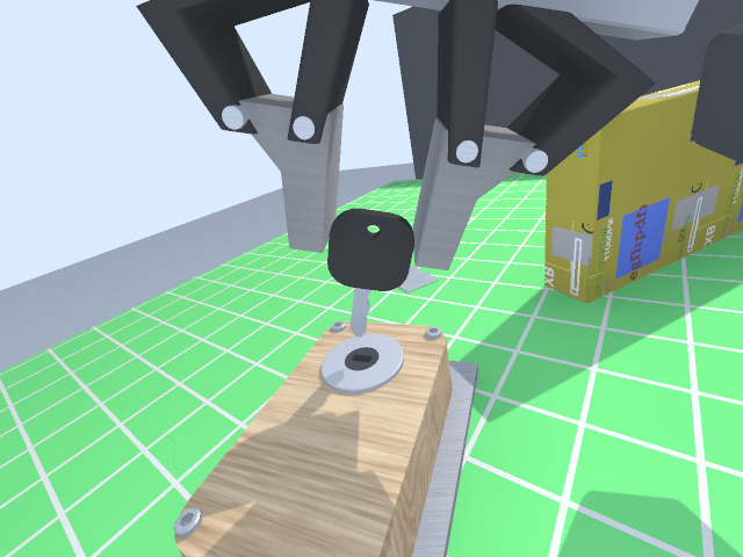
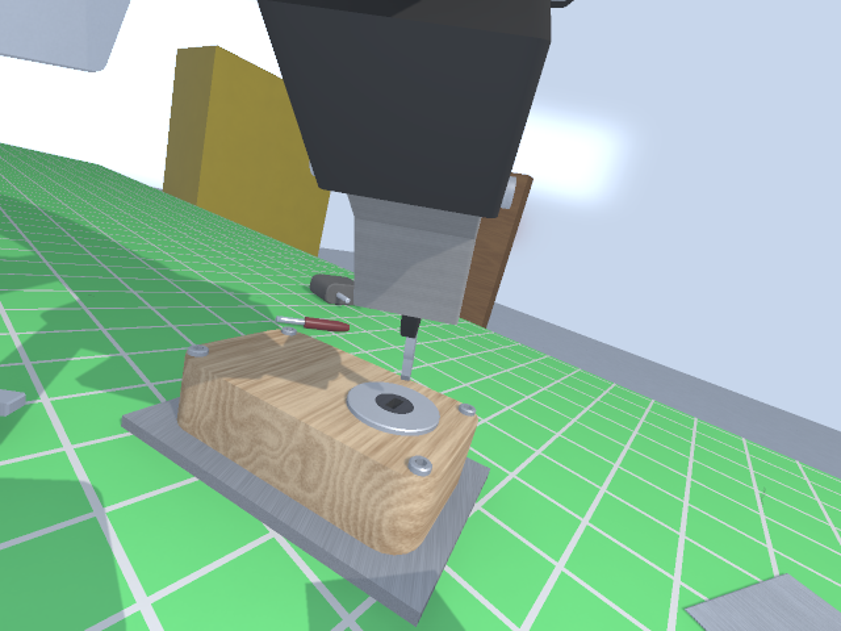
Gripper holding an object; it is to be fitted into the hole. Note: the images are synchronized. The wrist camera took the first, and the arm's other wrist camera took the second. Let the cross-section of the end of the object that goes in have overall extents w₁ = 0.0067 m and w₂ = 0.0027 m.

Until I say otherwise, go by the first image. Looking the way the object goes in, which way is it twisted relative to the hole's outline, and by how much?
Counterclockwise, 18°
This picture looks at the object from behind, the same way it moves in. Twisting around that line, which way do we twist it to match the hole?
Clockwise.
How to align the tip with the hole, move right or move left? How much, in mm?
Left, 1.2 mm
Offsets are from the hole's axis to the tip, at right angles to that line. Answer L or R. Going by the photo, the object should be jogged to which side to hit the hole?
L
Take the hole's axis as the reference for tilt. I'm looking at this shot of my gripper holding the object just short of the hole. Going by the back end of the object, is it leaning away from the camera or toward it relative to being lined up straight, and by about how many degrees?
Toward the camera, 10°
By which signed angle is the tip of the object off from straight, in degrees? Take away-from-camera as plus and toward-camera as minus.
+10°
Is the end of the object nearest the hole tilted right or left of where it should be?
left
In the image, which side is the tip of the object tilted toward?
Left
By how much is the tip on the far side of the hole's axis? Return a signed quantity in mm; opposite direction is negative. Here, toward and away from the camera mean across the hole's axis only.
+1.0
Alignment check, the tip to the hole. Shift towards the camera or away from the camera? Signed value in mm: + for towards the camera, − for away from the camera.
+1.0
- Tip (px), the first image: (358, 334)
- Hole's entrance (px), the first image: (361, 358)
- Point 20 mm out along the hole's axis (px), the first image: (349, 311)
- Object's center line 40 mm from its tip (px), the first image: (373, 229)
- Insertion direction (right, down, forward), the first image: [0.20, 0.88, 0.42]
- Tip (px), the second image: (405, 378)
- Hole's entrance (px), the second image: (394, 403)
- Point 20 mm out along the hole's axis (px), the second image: (410, 345)
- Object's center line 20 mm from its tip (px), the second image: (413, 324)
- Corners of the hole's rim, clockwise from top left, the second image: (384, 405), (395, 397), (404, 401), (393, 409)
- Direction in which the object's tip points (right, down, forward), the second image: [-0.12, 0.84, 0.53]
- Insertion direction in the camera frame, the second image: [-0.26, 0.94, 0.23]
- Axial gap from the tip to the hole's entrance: 9.7 mm
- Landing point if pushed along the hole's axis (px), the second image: (398, 405)
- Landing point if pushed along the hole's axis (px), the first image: (364, 355)
